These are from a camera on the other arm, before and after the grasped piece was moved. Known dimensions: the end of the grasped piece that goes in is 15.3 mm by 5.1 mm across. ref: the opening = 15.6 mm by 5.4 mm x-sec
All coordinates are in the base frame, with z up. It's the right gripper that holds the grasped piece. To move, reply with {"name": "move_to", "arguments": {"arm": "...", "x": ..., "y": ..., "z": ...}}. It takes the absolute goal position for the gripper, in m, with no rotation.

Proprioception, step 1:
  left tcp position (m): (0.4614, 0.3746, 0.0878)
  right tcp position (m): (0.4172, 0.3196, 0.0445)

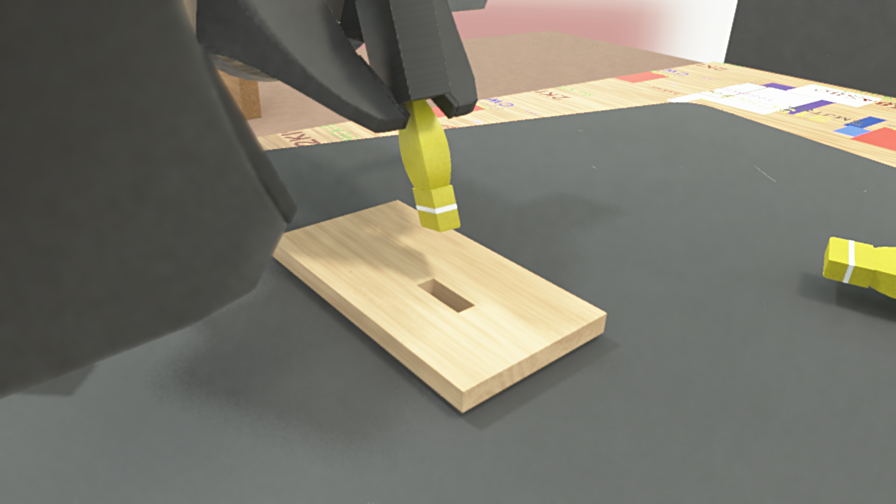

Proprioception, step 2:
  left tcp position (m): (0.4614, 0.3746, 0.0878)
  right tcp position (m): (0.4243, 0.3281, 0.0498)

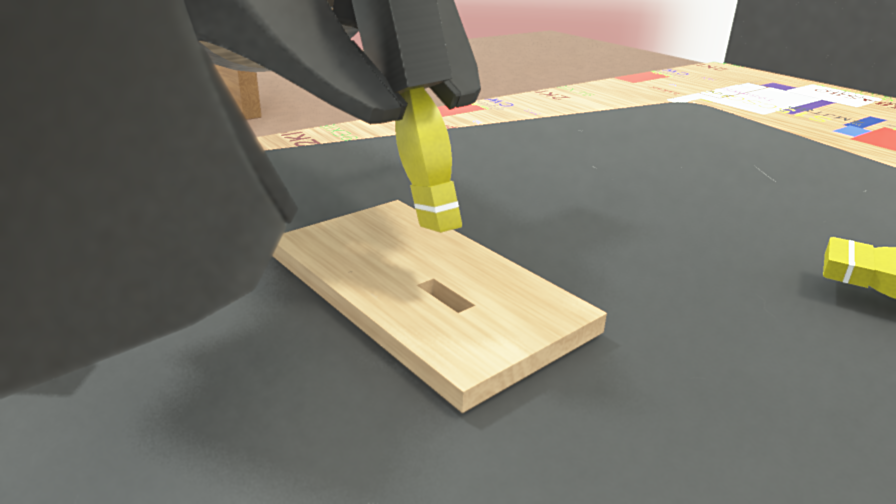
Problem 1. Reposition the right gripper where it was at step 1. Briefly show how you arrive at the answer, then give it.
Now at (0.4243, 0.3281, 0.0498)
Move by (-0.0071, -0.0085, -0.0053)
x: 0.4243 - 0.0071 = 0.4172
y: 0.3281 - 0.0085 = 0.3196
z: 0.0498 - 0.0053 = 0.0445
So: {"name": "move_to", "arguments": {"arm": "right", "x": 0.4172, "y": 0.3196, "z": 0.0445}}

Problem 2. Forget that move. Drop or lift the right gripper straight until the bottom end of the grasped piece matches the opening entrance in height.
{"name": "move_to", "arguments": {"arm": "right", "x": 0.4243, "y": 0.3281, "z": 0.0322}}

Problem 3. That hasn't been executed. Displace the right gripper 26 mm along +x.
{"name": "move_to", "arguments": {"arm": "right", "x": 0.4503, "y": 0.3281, "z": 0.0498}}
